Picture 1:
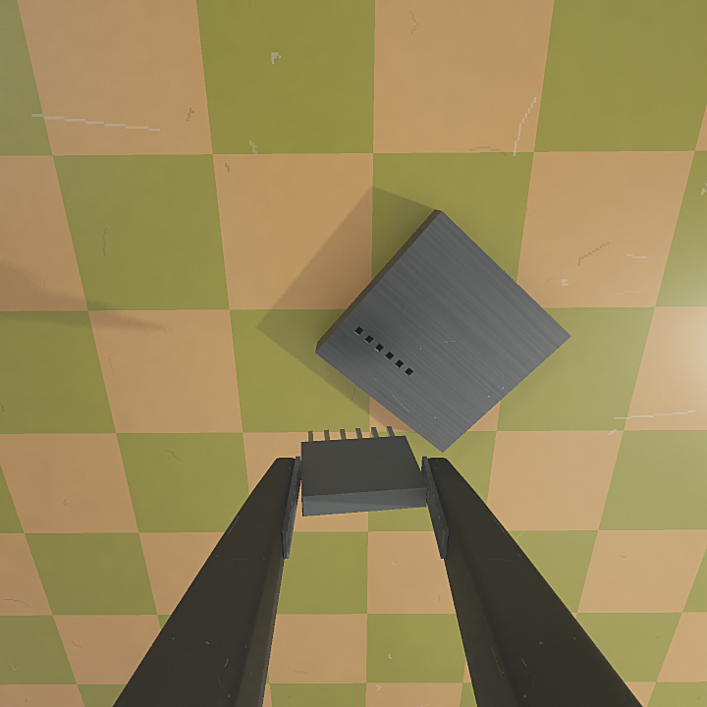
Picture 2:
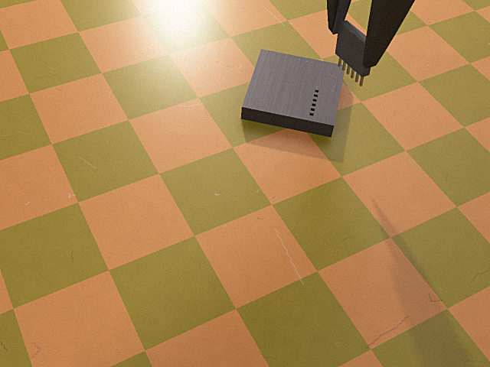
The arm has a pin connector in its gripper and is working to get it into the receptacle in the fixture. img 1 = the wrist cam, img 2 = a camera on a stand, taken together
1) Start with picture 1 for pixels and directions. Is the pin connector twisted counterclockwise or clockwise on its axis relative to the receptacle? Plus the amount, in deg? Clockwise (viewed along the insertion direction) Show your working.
Across its leading end, its midline runs from (308, 433) to (391, 428)
Matched to the receptacle, that would run from (317, 408) to (380, 451)
So it's rolled about 41° counterclockwise
Final answer: 41 degrees counterclockwise
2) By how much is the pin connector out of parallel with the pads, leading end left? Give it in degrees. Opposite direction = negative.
6
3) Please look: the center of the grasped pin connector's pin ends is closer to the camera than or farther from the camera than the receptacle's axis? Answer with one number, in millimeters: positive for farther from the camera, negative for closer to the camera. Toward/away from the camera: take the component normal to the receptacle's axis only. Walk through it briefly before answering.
Picture 1: leading end at (350, 430), receptacle at (384, 352)
Picture 2: leading end at (349, 75), receptacle at (314, 102)
Let g be the gap along the axis, d the offset away from picture 1's camera, and s the offset to the right in picture 1
s ≈ -14.7 mm
In picture 1 it looks 22.3 mm out along the axis: 0.37 g + 0.92 d + 0.12 s = 22.3
In picture 2 it looks 22.4 mm out along the axis: 0.74 g + 0.49 d + 0.47 s = 22.4
Solving: g = 30.4 mm, d = 13.9 mm
Final answer: 13.9
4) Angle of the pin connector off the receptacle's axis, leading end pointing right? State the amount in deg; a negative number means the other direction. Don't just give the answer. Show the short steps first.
Leading end at (350, 430)
30 mm back along its center line: (363, 492)
If it were straight, that would be at (350, 492)
The difference has a component of 12.7 px right
At about 3.89 px/mm, that's 12.7 / 3.89 = 3.3 mm
Its back end leans asin(3.3 / 30) = 6° that way, so its leading end points left
Final answer: -6
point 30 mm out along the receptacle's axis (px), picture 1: (392, 386)
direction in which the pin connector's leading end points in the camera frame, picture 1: [-0.11, -0.35, 0.93]
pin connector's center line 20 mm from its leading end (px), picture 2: (353, 50)
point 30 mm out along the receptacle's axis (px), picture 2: (320, 70)
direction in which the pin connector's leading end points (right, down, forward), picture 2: [-0.01, 0.70, 0.72]
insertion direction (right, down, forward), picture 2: [-0.07, 0.62, 0.78]
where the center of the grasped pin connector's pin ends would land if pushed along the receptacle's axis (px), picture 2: (341, 107)
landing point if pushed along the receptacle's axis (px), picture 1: (349, 389)
